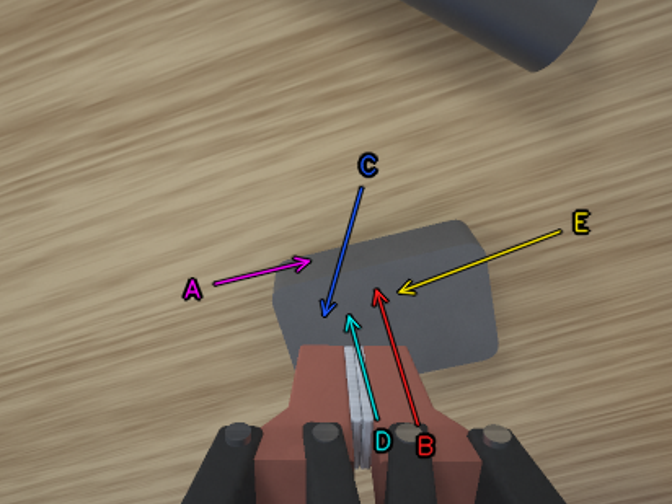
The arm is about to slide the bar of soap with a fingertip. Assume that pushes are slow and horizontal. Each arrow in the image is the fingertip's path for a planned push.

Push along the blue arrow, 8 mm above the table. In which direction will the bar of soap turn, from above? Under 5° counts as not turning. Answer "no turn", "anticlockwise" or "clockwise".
anticlockwise
